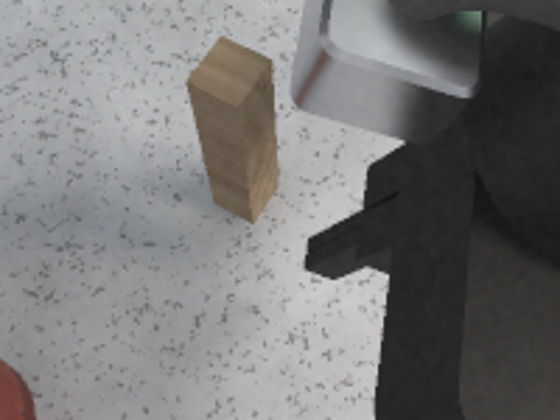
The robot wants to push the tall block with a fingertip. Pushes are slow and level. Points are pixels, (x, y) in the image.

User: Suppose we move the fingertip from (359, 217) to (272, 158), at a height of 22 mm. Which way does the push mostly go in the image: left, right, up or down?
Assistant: left

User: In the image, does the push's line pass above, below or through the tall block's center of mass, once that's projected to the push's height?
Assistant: Above it

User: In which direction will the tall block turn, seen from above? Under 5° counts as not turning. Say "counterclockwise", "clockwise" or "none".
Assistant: counterclockwise
